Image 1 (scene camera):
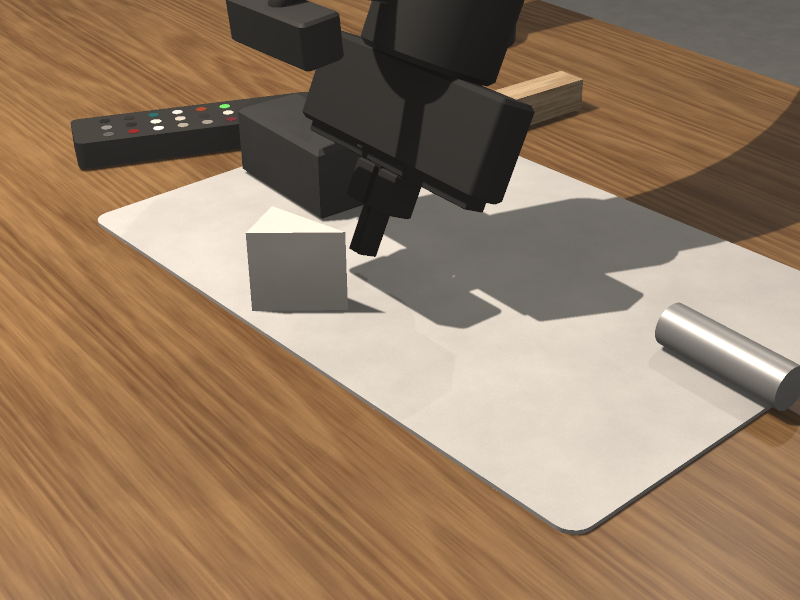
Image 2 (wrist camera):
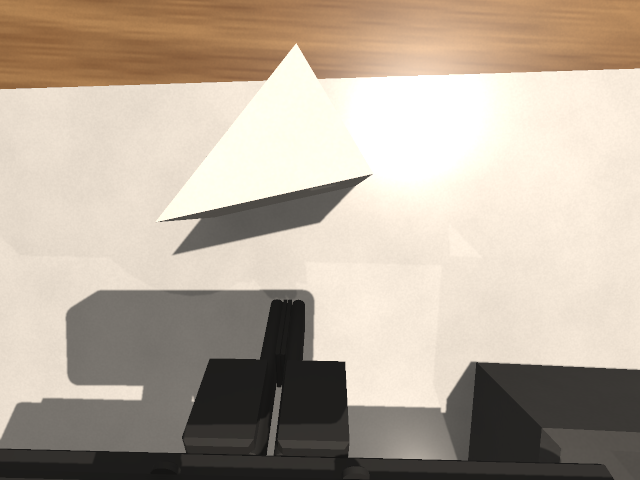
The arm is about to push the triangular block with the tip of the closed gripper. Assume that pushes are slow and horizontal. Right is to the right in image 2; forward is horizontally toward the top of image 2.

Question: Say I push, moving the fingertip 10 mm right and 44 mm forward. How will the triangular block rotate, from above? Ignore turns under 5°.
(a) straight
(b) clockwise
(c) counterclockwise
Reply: c

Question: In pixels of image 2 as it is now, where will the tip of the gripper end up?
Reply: (320, 174)

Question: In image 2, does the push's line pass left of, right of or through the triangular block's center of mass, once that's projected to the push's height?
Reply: Right of it

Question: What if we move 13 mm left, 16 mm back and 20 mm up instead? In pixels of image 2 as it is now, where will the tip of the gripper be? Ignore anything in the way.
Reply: (233, 396)
